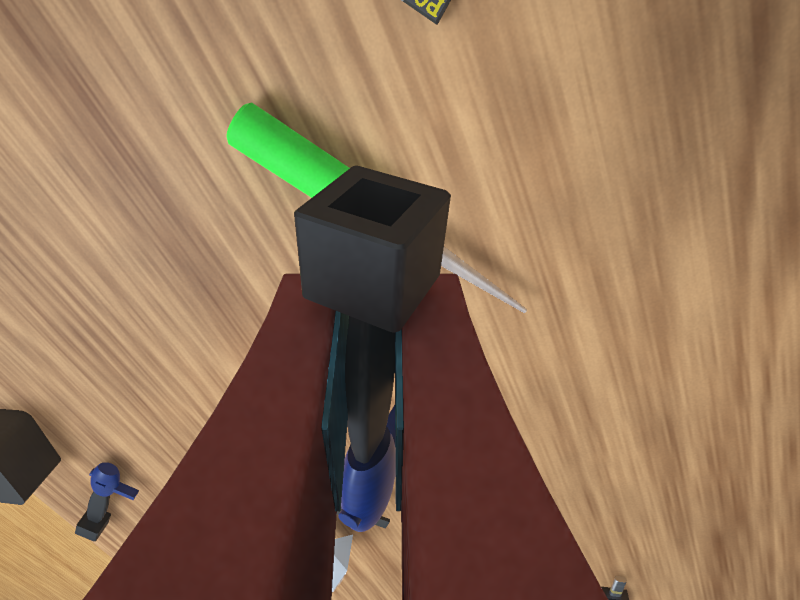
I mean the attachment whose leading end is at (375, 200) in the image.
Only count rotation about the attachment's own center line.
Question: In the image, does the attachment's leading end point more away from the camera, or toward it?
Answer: Toward
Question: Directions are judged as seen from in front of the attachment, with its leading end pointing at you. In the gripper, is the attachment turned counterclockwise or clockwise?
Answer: Clockwise
